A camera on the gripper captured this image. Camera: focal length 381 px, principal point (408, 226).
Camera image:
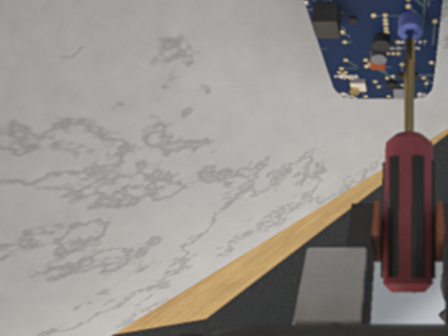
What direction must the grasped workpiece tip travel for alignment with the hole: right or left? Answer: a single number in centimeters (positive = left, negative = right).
-0.04
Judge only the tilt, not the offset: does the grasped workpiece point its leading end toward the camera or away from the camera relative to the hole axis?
Toward
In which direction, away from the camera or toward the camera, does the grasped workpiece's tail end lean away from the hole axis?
Away
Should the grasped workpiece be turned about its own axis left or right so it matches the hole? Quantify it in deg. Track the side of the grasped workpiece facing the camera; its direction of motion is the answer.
Can't tell exactly from this view: somewhere between 8.0° left and 34.0° right. A closer look or another angle would help.
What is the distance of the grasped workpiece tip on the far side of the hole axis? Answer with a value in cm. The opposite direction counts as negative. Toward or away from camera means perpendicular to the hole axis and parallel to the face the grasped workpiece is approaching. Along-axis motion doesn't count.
-0.05
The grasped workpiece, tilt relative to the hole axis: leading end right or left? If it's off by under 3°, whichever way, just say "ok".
ok
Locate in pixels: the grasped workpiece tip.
(409, 38)
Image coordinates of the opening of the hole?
(410, 33)
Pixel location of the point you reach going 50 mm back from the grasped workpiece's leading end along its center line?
(408, 161)
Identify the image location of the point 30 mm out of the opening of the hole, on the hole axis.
(410, 102)
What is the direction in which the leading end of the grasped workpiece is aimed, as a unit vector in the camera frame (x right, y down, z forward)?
[0.01, -0.99, 0.16]
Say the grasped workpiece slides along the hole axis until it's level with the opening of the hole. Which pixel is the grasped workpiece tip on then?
(409, 32)
